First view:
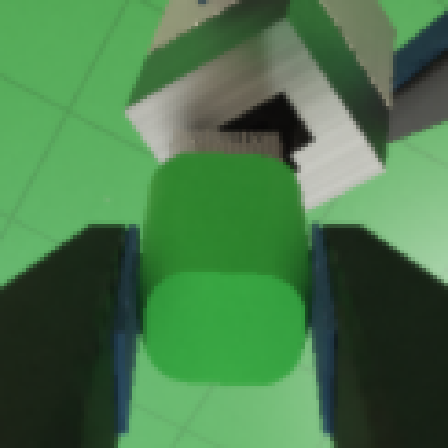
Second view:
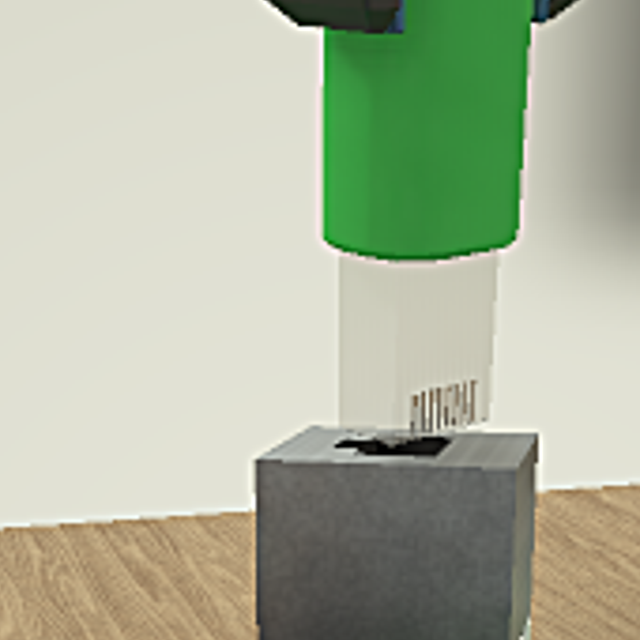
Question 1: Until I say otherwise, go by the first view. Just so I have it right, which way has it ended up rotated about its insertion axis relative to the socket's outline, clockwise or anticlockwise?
Clockwise
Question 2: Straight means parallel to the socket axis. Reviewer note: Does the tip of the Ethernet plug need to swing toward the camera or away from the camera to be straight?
The tip needs to swing 9° toward the camera.
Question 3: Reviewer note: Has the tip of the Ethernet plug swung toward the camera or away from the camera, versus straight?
The tip has swung 9° away from the camera.
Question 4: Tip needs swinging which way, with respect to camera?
Toward the camera.
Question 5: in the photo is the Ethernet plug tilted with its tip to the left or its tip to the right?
left
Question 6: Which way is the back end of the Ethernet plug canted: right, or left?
It's canted right.
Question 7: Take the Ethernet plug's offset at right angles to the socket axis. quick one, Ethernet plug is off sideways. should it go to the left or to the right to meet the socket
to the right
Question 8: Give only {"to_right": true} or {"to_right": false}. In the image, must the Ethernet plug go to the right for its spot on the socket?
{"to_right": true}
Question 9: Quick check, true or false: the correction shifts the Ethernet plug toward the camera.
True
